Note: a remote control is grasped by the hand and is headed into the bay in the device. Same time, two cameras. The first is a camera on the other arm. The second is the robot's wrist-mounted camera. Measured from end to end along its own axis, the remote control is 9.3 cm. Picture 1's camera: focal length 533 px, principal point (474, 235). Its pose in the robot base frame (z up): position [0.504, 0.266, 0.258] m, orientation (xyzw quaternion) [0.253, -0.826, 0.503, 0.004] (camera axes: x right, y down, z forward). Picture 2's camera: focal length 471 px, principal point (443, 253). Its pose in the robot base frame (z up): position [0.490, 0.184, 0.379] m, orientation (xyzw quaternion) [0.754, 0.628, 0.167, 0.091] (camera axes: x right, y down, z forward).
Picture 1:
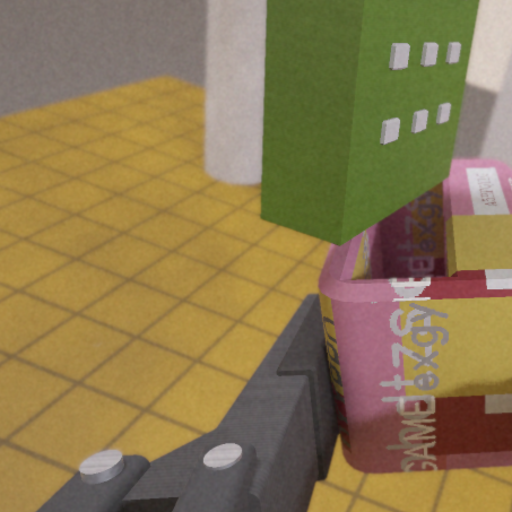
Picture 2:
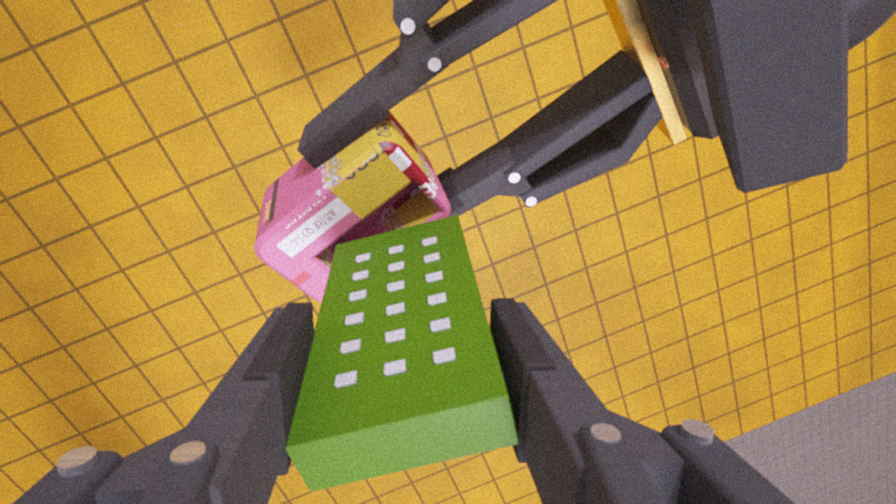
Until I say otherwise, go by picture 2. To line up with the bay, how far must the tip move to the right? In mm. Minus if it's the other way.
-8.4
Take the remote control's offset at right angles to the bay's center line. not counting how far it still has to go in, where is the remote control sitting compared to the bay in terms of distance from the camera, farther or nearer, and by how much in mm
farther, 2.3 mm
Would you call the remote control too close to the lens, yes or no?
No
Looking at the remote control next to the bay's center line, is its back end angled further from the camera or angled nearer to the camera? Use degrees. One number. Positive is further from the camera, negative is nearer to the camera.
-8.4
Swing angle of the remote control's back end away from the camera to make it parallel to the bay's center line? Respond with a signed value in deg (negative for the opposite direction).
8.4
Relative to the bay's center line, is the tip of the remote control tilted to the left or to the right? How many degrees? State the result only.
right, 6.6°
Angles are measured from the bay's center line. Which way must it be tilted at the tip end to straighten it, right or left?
left
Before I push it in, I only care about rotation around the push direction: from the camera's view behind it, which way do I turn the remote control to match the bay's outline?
Counterclockwise
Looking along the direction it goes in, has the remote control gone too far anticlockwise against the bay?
No
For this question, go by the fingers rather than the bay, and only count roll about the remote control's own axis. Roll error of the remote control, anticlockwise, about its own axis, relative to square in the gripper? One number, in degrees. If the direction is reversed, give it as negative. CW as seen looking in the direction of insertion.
14.9
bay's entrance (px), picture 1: (405, 216)
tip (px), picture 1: (371, 194)
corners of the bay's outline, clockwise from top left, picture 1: (375, 177), (443, 176), (448, 272), (349, 275)
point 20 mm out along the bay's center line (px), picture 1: (400, 126)
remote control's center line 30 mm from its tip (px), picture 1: (390, 39)
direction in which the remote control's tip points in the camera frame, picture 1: [-0.19, 0.90, 0.40]
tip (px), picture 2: (402, 246)
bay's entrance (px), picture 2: (377, 235)
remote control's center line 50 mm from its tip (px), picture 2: (403, 324)
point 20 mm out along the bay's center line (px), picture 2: (383, 265)
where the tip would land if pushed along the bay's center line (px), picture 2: (399, 235)
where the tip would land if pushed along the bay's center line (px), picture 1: (374, 229)
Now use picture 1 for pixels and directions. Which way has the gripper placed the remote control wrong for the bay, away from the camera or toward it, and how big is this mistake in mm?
Toward the camera, 5.6 mm.
